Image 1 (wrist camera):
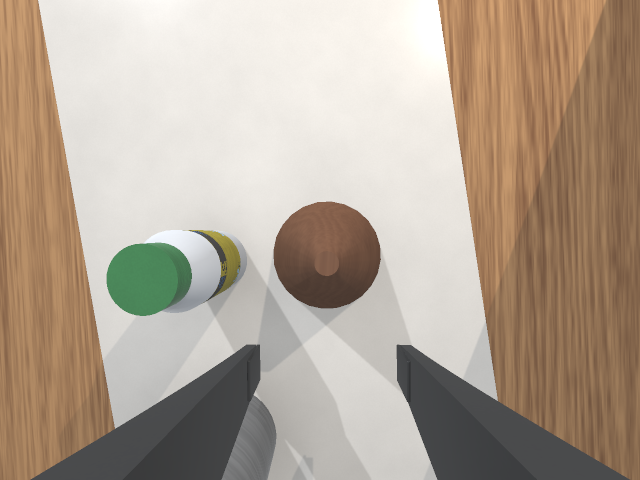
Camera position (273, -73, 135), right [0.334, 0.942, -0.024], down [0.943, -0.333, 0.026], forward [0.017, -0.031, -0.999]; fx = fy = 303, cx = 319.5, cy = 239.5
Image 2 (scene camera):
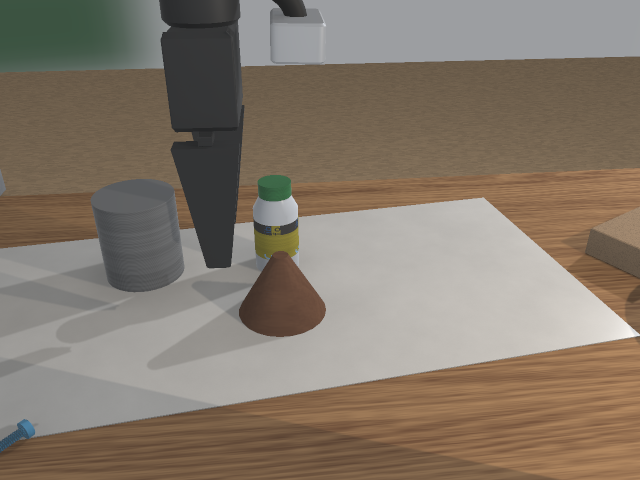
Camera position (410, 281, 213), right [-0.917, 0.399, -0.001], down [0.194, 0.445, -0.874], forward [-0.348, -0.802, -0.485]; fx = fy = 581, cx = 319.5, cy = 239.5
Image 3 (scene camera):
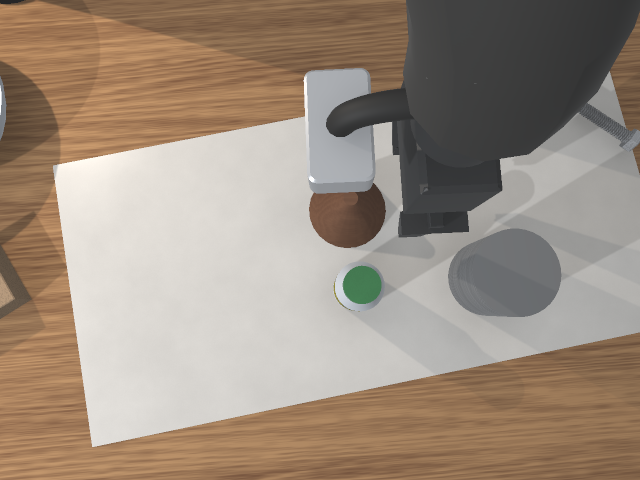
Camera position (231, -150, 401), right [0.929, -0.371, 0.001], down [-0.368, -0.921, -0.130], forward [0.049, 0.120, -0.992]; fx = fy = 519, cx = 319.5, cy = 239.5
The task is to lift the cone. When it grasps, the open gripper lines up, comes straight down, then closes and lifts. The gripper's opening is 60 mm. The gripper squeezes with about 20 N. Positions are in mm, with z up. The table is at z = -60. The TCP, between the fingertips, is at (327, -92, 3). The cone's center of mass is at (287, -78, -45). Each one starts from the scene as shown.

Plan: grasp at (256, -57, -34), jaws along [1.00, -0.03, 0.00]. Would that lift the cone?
No

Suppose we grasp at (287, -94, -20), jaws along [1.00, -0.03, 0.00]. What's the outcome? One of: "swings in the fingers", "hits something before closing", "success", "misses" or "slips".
slips

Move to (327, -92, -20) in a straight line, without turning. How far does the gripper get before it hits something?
All the way
